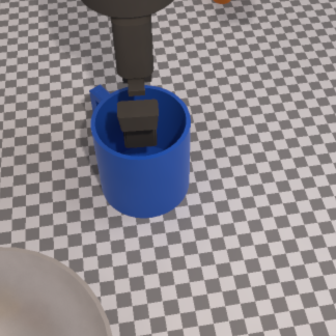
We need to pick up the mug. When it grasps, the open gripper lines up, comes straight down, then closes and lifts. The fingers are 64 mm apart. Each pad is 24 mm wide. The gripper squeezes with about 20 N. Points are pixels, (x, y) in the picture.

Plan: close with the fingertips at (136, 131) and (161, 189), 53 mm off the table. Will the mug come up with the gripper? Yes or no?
Yes
